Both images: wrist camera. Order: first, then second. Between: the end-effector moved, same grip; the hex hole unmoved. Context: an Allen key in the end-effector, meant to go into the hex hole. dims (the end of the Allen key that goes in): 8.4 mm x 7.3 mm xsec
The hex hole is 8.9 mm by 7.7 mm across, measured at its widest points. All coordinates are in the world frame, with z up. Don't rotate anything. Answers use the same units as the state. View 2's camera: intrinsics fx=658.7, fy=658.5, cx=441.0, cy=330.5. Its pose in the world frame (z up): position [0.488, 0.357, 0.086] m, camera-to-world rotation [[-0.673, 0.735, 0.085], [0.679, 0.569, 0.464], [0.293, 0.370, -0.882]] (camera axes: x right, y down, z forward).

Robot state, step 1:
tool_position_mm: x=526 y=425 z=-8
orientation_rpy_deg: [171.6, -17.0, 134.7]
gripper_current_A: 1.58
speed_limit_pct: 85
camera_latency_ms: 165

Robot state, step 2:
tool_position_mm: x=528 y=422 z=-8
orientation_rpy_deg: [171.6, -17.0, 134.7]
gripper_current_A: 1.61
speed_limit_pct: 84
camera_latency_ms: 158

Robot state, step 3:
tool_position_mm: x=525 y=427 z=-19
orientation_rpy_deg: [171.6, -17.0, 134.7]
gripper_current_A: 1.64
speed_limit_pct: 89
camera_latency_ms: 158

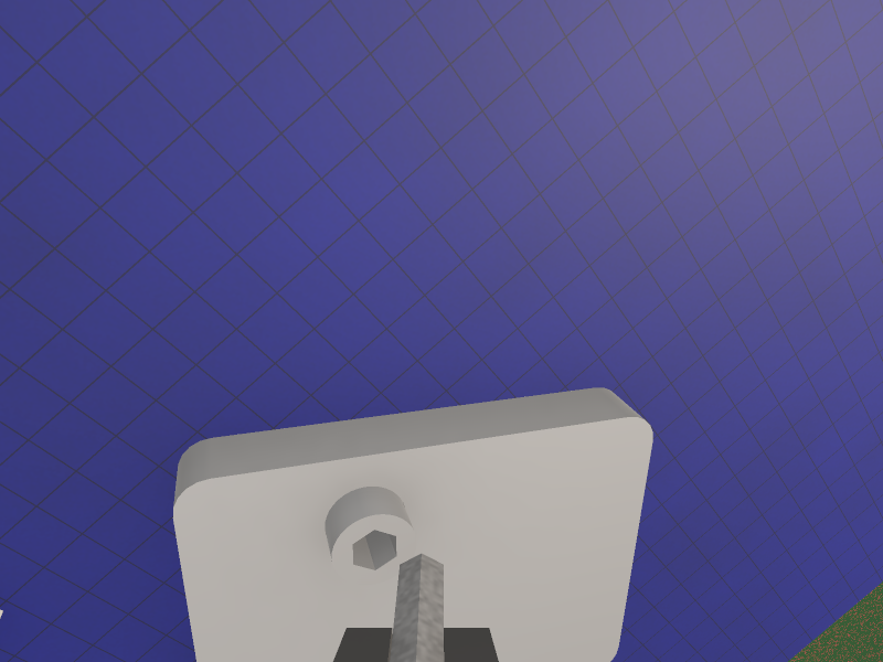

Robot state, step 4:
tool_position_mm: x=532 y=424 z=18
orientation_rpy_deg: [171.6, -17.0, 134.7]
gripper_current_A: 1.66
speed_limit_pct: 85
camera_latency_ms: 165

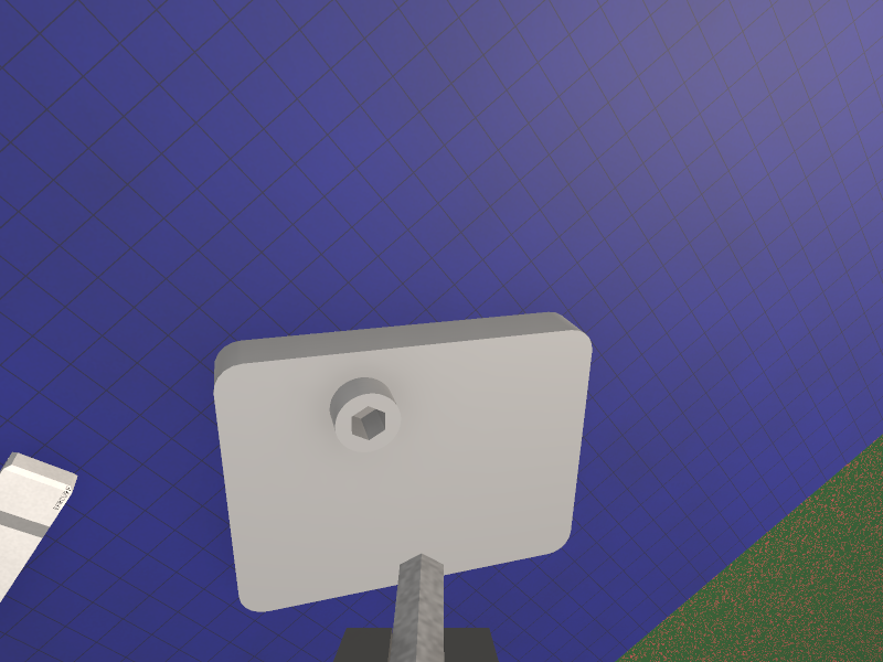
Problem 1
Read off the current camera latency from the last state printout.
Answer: 165 ms
